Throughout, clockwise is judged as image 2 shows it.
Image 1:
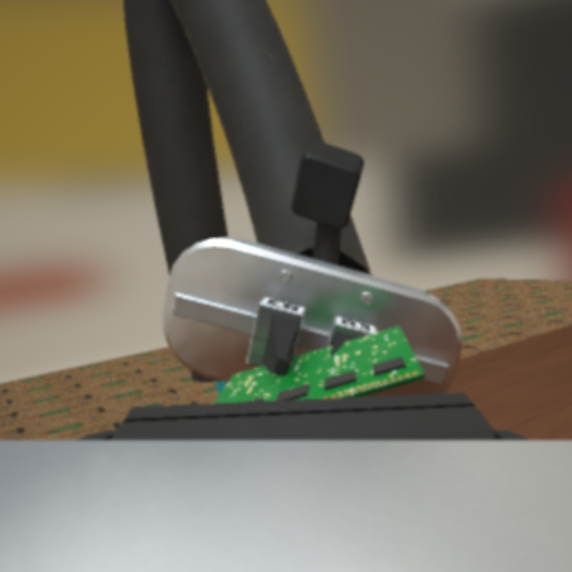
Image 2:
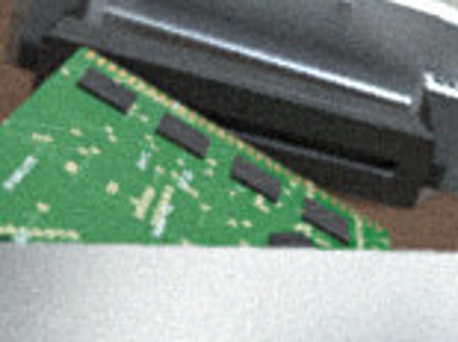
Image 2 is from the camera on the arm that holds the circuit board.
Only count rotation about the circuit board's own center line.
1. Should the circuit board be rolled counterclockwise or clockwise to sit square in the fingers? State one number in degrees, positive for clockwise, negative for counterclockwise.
-31

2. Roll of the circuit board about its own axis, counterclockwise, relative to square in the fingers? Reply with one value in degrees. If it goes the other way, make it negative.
-31
